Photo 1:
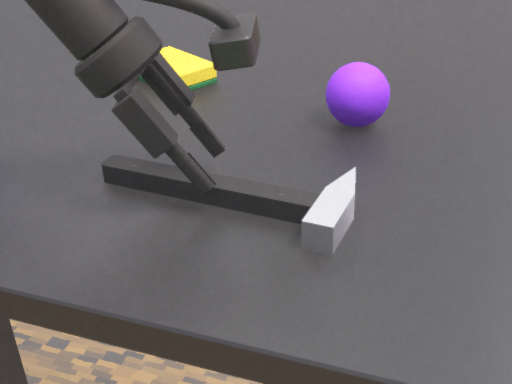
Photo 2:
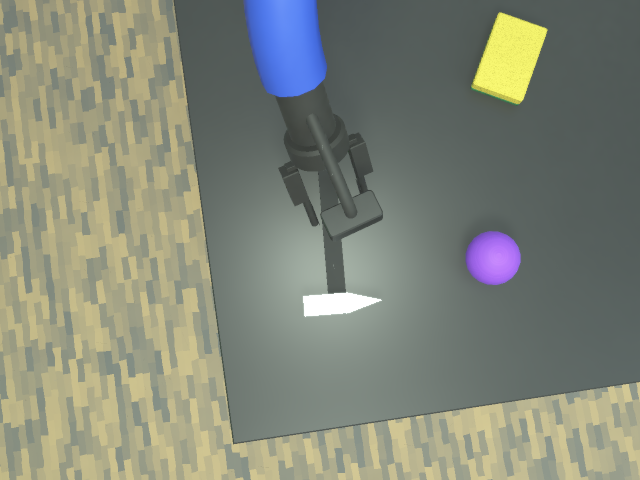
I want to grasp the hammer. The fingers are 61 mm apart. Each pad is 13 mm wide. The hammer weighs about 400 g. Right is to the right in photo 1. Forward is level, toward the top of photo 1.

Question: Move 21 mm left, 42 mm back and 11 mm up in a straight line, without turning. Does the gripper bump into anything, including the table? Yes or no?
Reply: No
